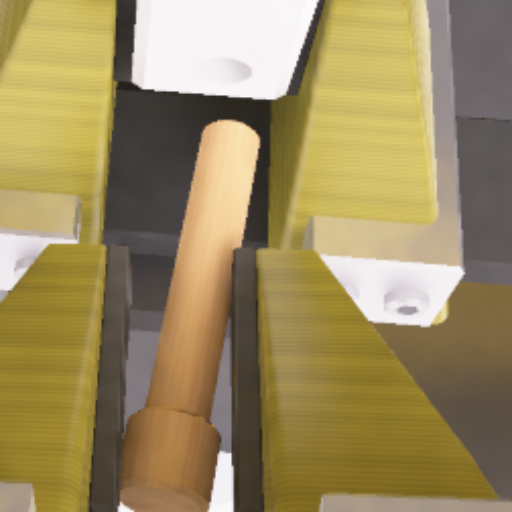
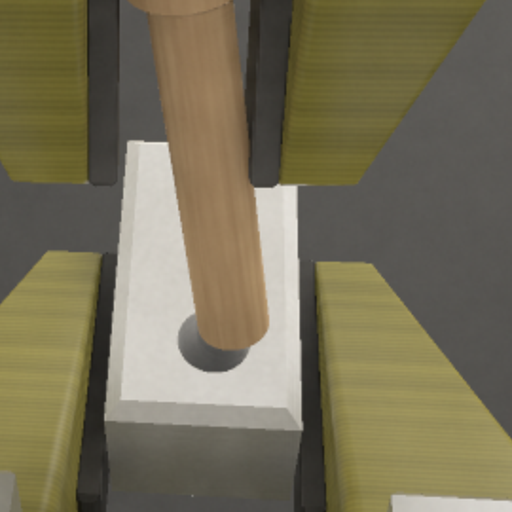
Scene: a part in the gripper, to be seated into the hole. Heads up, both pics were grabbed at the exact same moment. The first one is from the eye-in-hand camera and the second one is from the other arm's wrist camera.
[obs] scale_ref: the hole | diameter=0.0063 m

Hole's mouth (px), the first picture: (221, 71)
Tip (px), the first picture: (231, 135)
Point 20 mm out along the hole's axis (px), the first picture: (210, 263)
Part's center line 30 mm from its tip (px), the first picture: (178, 409)
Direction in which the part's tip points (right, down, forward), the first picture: [0.21, -0.79, 0.58]
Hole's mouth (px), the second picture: (213, 340)
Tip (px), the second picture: (234, 327)
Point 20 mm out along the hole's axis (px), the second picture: (219, 204)
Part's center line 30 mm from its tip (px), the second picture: (190, 8)
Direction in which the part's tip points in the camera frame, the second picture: [0.16, 0.79, 0.60]
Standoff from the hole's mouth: 6.0 mm
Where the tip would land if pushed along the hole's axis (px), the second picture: (231, 362)
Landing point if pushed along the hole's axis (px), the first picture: (234, 80)
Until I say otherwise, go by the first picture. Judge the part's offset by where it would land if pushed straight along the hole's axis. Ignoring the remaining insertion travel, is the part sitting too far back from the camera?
Yes.
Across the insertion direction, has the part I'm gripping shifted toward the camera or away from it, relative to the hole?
It has shifted away from the camera.
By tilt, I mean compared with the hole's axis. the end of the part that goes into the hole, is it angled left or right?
right
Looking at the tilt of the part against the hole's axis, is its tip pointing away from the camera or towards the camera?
Away
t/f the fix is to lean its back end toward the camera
false
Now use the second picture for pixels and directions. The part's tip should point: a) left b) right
a
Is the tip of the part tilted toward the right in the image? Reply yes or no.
yes
